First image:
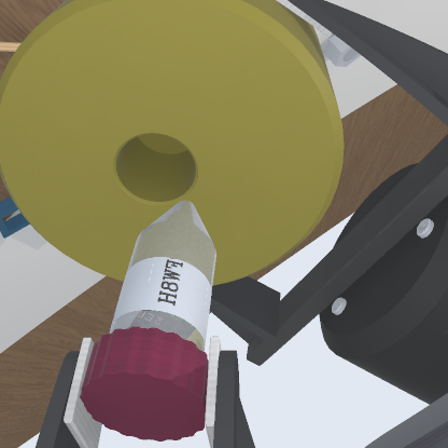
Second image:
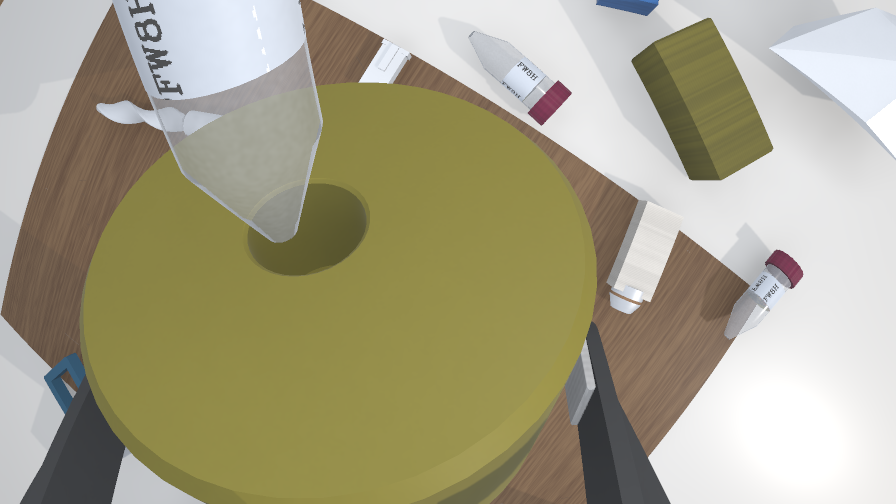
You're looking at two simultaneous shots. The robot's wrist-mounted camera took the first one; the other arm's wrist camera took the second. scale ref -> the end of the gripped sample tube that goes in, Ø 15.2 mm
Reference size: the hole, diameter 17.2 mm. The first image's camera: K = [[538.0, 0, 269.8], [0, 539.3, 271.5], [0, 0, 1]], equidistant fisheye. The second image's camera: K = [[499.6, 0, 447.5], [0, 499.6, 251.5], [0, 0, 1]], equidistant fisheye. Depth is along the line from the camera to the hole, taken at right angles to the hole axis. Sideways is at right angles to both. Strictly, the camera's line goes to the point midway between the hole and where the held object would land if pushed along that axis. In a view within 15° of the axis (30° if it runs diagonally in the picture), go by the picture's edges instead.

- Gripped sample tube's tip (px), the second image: [282, 230]
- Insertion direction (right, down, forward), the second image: [0.00, 0.63, 0.78]
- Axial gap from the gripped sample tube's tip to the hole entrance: 8 mm
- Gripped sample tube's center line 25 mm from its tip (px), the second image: [217, 33]
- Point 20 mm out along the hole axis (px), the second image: [270, 102]
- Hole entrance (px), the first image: [155, 170]
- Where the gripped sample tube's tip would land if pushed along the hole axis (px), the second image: [296, 269]
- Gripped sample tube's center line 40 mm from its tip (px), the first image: [151, 370]
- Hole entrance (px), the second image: [304, 222]
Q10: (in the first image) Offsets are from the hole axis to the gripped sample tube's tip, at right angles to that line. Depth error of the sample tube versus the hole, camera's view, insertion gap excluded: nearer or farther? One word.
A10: farther
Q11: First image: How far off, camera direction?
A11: 2 mm too far from the camera.
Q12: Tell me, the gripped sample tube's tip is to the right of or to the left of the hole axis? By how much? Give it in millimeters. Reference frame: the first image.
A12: Right, 8 mm
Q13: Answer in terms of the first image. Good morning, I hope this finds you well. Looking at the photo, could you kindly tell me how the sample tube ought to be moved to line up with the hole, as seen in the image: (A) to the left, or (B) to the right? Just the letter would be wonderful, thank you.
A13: A
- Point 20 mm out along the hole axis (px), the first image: [139, 231]
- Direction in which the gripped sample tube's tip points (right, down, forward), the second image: [0.02, 0.65, 0.76]
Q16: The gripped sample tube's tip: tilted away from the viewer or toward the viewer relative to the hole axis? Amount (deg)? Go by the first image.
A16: Toward, 1°
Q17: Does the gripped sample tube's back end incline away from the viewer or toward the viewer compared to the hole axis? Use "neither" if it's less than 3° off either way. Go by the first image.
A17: neither
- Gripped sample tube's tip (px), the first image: [185, 207]
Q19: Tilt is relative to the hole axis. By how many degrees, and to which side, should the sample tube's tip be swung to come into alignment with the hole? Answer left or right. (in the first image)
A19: 2 degrees, left
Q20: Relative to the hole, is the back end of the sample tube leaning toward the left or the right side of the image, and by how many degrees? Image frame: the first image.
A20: Toward the left side, 2 degrees
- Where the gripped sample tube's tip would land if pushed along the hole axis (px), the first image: [189, 186]
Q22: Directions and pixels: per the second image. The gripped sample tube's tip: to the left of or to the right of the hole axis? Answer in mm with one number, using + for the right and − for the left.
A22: -3
